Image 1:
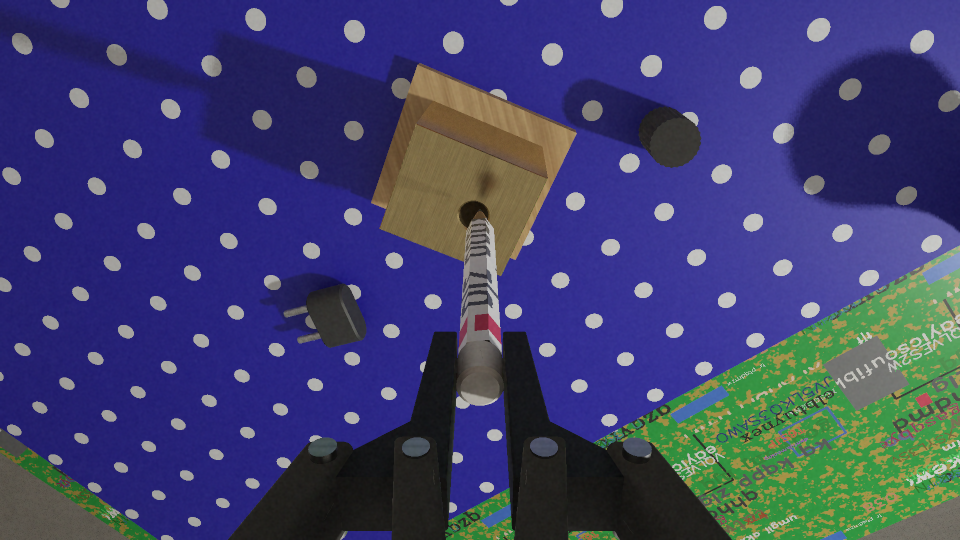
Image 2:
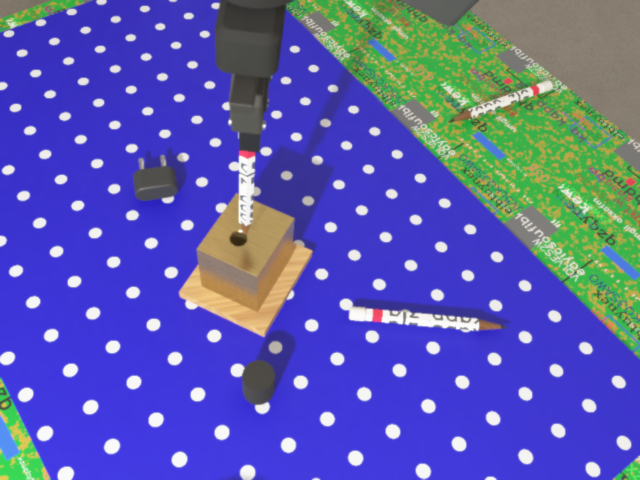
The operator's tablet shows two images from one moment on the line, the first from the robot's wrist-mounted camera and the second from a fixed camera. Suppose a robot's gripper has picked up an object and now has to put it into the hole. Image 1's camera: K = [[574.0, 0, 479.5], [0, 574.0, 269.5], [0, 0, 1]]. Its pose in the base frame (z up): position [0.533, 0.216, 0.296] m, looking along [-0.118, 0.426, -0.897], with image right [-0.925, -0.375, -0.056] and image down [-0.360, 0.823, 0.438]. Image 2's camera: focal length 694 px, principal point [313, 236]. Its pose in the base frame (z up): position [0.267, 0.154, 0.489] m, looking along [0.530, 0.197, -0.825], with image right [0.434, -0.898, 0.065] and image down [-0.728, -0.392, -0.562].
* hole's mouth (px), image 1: [473, 216]
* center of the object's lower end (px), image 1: [479, 210]
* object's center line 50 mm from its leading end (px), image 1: [479, 255]
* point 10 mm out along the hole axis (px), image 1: [471, 224]
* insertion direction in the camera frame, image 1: [0.06, -0.44, 0.90]
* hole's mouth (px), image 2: [238, 238]
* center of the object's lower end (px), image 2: [245, 237]
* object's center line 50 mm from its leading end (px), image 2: [246, 198]
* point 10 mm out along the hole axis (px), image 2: [238, 230]
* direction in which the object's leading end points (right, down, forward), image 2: [-0.10, 0.51, 0.85]
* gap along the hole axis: 7 mm
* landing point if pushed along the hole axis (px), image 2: [245, 242]
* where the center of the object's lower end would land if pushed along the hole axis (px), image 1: [480, 204]
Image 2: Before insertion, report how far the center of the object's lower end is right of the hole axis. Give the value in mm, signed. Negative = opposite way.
+5
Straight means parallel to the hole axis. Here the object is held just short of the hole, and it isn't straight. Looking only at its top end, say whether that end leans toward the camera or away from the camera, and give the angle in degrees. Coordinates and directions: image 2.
Toward the camera, 4°
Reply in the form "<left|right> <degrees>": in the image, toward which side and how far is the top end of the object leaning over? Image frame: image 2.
right 2
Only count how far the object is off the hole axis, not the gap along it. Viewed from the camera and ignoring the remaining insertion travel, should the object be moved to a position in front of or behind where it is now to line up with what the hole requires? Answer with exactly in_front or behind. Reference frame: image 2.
behind
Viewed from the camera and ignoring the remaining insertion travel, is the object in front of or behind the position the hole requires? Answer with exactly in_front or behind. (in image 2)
in_front
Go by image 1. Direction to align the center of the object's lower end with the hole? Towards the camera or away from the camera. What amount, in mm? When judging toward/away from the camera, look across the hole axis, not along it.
away, 6 mm
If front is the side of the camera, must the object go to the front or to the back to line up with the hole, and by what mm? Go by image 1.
To the back, 6 mm.
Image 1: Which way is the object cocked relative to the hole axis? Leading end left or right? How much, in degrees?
left, 3°
